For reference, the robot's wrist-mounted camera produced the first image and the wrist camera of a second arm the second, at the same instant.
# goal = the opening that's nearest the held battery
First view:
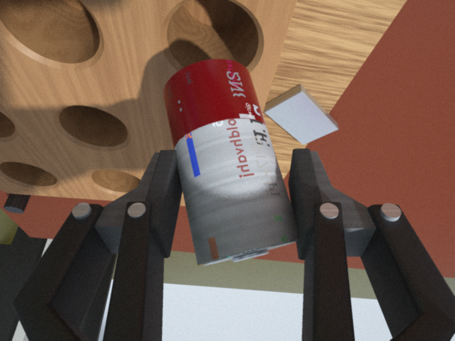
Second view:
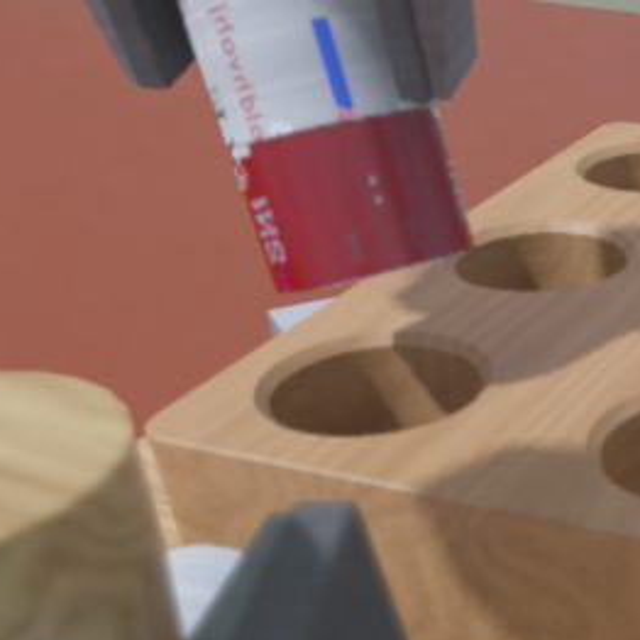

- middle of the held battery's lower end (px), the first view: (207, 88)
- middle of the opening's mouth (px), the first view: (212, 46)
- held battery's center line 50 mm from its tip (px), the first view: (241, 219)
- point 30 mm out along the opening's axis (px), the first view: (207, 103)
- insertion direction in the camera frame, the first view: [0.03, -0.86, 0.52]
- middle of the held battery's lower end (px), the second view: (378, 271)
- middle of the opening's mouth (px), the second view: (375, 380)
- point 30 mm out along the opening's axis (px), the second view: (341, 206)
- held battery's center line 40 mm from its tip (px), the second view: (299, 12)
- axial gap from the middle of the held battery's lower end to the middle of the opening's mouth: 17.3 mm
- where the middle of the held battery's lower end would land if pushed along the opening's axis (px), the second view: (395, 366)
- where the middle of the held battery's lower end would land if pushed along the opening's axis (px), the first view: (210, 57)
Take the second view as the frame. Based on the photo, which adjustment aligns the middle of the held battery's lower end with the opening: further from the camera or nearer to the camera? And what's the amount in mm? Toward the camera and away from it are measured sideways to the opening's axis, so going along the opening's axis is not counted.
nearer, 4.1 mm
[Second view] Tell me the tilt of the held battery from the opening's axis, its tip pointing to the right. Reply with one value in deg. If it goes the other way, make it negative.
6.7
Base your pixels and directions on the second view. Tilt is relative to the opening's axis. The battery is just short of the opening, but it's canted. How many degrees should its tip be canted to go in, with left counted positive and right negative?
+6.7°
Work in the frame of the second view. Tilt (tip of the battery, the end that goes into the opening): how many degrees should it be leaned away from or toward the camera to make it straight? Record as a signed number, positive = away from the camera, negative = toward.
19.0°
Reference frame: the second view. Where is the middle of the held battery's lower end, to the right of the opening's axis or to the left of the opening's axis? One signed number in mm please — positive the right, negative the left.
3.7
